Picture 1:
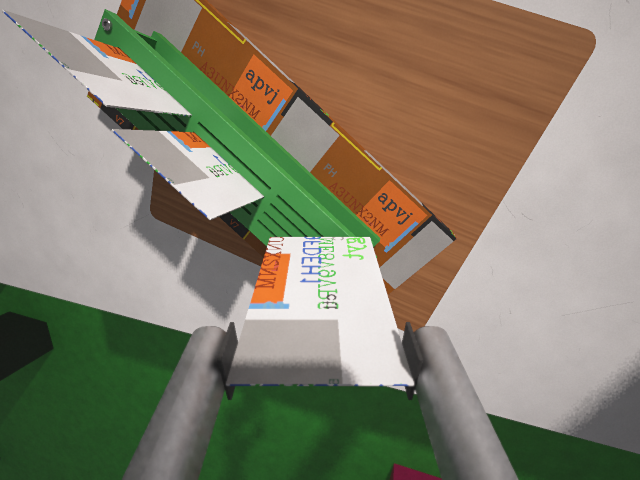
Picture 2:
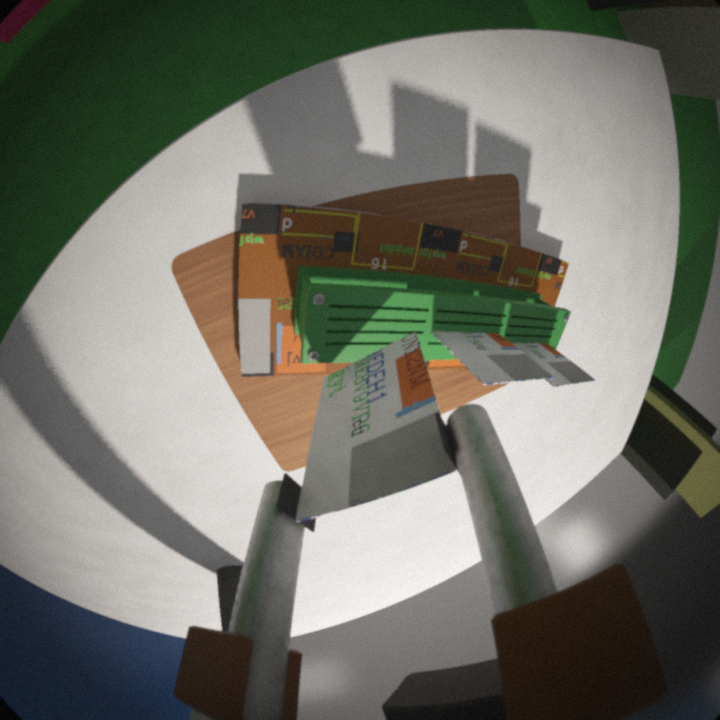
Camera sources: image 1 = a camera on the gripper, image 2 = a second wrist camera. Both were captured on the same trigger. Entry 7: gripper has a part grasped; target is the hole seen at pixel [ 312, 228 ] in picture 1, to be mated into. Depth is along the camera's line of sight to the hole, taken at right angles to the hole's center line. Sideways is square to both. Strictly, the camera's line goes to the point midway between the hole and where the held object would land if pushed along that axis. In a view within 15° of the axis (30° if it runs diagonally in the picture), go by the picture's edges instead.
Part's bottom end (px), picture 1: (320, 237)
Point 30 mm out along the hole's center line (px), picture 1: (295, 245)
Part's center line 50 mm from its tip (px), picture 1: (320, 300)
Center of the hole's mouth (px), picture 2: (375, 343)
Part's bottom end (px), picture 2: (368, 355)
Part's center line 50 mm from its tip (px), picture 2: (368, 421)
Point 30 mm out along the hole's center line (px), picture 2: (397, 374)
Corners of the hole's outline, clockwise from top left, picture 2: (326, 342), (419, 341), (419, 344), (325, 345)
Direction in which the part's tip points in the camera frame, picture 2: [0.00, -0.50, 0.86]
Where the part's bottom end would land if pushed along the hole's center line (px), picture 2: (363, 347)
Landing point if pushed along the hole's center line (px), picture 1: (323, 232)

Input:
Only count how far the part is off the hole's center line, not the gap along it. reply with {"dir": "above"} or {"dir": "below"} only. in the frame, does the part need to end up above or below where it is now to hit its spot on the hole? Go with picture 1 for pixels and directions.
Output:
{"dir": "above"}

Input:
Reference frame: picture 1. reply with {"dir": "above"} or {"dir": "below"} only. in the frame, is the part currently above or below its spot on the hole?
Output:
{"dir": "below"}

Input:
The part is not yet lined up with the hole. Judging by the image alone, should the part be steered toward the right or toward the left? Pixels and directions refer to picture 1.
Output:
Toward the left

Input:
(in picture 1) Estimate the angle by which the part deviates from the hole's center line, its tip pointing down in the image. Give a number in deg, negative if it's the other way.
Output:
-11

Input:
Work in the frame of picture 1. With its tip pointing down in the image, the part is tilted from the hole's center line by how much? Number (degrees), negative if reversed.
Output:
-11

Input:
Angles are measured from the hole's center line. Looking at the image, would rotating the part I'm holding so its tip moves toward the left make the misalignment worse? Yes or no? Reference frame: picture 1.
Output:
Yes

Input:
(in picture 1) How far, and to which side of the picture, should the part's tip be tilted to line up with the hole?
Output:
14° to the right

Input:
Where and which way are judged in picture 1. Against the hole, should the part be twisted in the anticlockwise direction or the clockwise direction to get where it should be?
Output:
clockwise

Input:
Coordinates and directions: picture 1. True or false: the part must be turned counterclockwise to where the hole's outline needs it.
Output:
False
